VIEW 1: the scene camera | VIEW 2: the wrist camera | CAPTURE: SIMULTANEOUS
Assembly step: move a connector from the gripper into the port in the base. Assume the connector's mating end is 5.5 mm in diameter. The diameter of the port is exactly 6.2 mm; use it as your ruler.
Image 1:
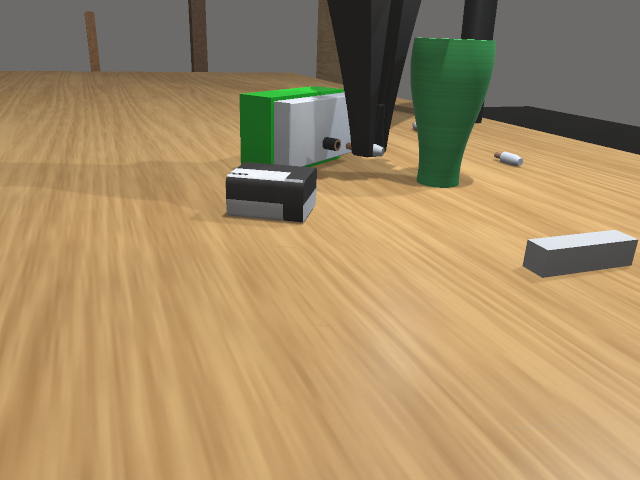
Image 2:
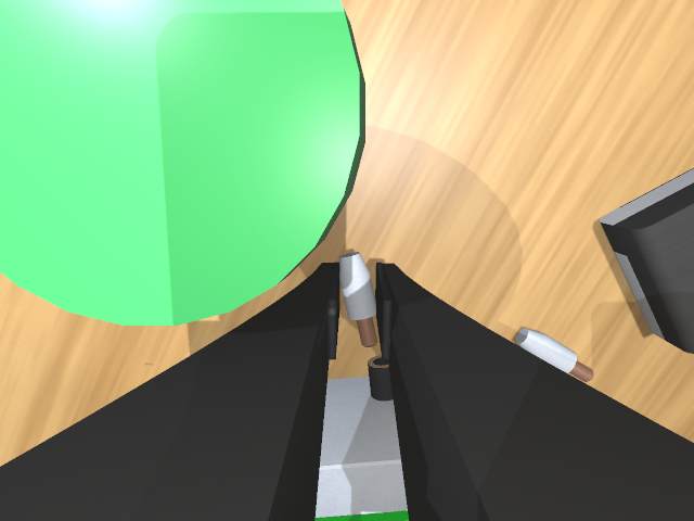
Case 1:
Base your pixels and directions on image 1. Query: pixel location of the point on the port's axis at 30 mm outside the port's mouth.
(369, 150)
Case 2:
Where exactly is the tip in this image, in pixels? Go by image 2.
(370, 345)
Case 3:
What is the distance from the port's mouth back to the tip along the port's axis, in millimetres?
6.3 mm
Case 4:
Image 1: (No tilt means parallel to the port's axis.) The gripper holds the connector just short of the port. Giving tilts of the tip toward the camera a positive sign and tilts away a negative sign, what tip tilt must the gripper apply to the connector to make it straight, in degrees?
-7°
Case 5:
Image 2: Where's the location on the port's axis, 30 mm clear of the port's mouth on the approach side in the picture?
(374, 276)
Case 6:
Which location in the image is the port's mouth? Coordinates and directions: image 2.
(382, 361)
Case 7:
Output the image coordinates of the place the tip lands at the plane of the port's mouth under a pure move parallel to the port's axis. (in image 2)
(371, 362)
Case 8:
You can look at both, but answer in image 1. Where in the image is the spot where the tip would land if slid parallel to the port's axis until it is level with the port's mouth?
(340, 144)
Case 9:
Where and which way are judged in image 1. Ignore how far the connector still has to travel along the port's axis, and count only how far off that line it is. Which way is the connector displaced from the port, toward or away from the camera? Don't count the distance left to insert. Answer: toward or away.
away
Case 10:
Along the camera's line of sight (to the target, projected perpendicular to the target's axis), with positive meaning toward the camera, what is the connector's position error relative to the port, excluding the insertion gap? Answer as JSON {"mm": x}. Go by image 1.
{"mm": -3.5}
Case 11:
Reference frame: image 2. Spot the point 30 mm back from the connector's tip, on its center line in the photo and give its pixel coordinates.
(350, 259)
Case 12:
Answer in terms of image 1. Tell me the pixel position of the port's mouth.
(337, 145)
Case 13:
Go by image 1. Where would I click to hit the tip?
(346, 145)
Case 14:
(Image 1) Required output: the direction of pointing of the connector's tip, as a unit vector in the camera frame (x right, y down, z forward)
[-0.88, -0.23, 0.41]
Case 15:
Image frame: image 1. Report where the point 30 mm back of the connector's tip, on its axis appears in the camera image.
(380, 151)
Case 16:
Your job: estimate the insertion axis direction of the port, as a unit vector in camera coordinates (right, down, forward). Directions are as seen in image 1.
[-0.82, -0.23, 0.52]
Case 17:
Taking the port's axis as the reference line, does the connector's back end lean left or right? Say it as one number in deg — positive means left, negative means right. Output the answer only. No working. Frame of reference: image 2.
7
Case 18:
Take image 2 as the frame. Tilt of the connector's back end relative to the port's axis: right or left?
Left
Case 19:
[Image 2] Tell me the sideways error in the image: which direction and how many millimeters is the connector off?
Left, 3.6 mm
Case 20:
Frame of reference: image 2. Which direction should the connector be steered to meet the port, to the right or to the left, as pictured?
It should be steered to the right.
